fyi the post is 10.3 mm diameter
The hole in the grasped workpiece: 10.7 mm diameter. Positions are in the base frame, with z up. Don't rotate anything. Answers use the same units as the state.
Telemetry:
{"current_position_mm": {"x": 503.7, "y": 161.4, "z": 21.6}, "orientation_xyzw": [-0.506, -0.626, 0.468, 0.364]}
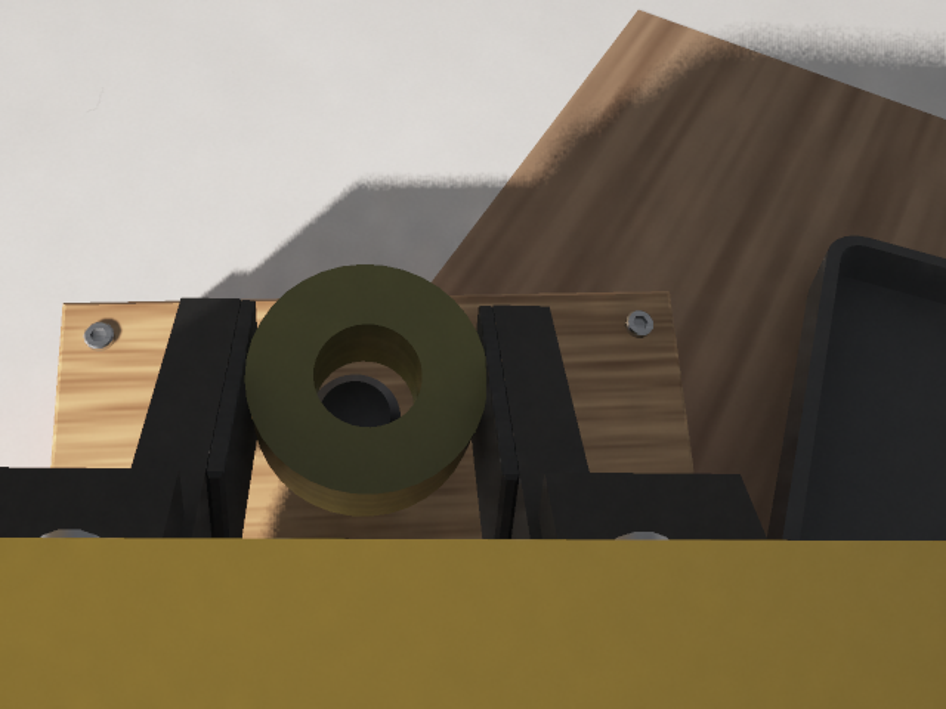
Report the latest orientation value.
[-0.506, -0.626, 0.468, 0.364]

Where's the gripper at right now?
{"x": 503.7, "y": 161.4, "z": 21.6}
